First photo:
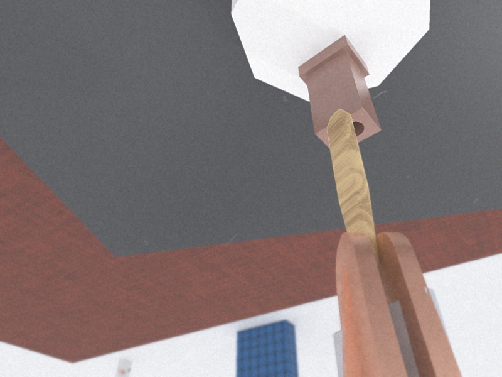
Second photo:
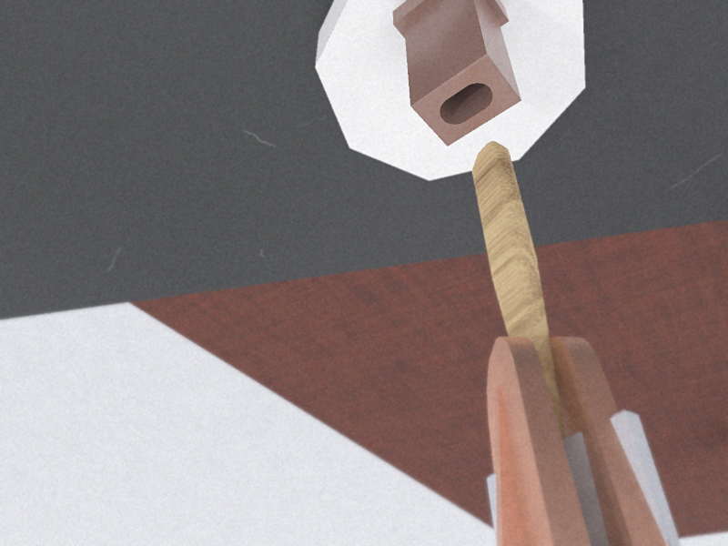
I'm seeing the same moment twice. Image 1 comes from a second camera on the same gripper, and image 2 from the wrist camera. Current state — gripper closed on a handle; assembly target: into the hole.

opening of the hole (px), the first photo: (348, 132)
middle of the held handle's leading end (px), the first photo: (337, 115)
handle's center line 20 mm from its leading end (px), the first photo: (345, 156)
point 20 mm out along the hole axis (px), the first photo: (357, 172)
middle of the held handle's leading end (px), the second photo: (487, 151)
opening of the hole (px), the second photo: (465, 104)
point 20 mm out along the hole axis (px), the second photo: (476, 163)
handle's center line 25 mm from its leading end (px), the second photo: (505, 230)
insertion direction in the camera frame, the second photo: [0.01, -0.77, 0.63]
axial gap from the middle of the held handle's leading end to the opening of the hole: 3.0 mm
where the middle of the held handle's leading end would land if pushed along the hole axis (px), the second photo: (486, 143)
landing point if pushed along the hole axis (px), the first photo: (336, 110)
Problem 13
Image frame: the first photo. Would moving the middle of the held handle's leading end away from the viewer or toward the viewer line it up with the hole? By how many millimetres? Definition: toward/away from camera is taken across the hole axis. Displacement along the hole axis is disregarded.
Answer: 12.0 mm away
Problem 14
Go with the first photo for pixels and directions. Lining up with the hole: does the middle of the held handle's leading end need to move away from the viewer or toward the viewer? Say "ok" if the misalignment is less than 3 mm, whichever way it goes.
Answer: away
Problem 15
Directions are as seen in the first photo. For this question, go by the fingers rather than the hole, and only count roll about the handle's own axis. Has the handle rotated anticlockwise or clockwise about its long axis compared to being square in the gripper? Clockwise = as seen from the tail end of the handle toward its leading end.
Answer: clockwise
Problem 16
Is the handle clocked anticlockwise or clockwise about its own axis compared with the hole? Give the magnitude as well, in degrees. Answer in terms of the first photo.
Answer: 21° anticlockwise
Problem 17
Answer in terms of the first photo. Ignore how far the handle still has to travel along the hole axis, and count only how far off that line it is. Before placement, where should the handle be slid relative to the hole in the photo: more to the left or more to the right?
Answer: It should be slid more to the right.
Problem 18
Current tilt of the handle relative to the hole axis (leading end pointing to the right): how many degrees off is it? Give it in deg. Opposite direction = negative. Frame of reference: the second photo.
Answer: -1
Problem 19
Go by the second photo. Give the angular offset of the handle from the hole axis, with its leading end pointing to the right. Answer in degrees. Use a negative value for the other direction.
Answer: -1
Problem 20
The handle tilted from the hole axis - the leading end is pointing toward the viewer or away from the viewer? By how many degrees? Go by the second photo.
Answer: 1° toward
